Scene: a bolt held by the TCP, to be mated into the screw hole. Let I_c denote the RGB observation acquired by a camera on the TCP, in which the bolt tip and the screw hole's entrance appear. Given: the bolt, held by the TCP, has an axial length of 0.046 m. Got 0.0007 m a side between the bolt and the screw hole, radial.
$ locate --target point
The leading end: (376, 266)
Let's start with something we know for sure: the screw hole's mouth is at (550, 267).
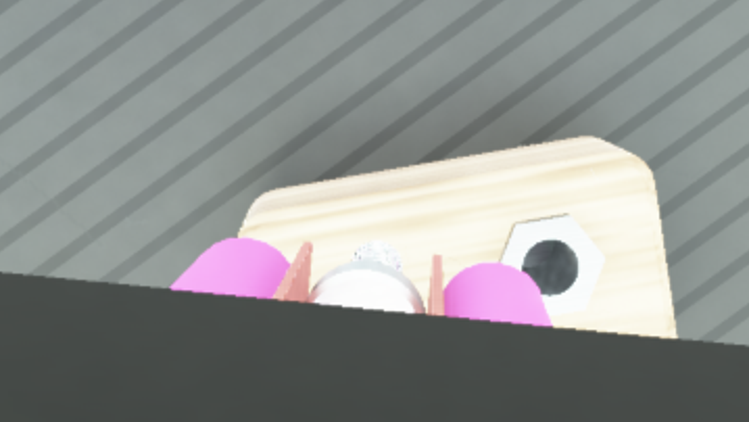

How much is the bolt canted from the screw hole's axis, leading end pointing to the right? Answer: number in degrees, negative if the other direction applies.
4
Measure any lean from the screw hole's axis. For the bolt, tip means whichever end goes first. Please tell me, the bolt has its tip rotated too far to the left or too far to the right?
Too far to the right.
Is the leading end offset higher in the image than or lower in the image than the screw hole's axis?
Higher
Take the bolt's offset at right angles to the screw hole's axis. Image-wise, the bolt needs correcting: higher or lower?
Lower
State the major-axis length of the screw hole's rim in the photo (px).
58 px
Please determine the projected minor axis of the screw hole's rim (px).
56 px
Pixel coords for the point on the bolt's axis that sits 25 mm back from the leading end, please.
(369, 299)
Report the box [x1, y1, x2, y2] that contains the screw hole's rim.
[521, 239, 579, 296]
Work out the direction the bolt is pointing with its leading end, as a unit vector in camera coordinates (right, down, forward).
[0.00, -0.13, 0.99]
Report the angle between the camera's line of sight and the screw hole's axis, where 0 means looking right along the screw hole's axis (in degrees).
13°
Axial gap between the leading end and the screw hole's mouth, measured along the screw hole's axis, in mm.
Unclear from nearly end-on: probably 4 to 28 mm. A look from the side would help.
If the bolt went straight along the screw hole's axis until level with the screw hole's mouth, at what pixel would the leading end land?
(373, 248)
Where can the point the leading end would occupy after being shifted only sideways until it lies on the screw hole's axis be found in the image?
(566, 286)
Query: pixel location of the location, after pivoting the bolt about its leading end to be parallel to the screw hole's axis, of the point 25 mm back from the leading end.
(382, 299)
